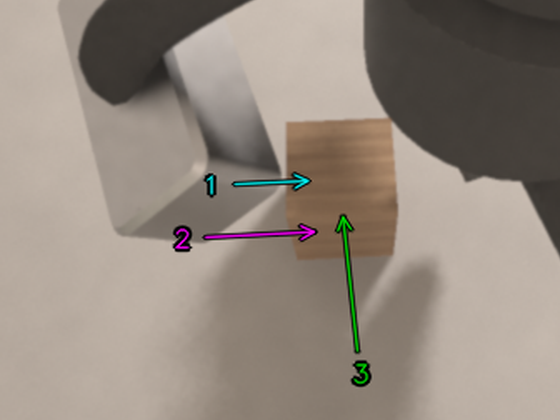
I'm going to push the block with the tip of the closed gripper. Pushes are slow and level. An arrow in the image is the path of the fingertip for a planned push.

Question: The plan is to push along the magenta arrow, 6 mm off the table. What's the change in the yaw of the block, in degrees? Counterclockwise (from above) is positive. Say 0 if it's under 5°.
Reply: 18
